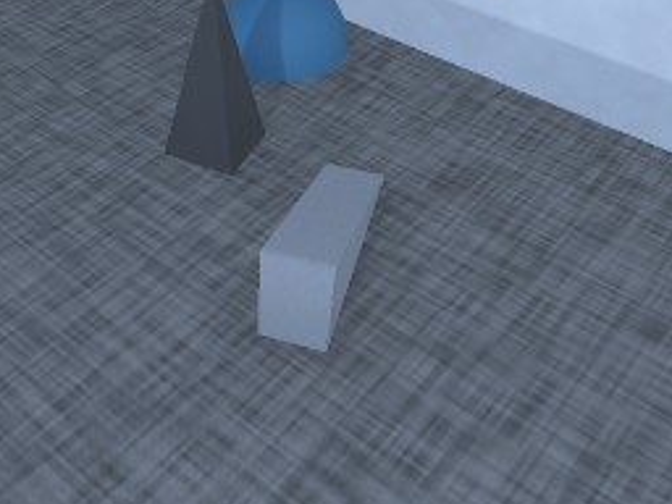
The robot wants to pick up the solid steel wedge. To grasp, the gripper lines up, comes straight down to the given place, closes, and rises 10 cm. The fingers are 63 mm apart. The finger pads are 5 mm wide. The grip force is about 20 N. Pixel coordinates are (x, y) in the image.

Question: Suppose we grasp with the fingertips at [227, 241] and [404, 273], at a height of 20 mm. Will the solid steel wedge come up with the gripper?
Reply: Yes
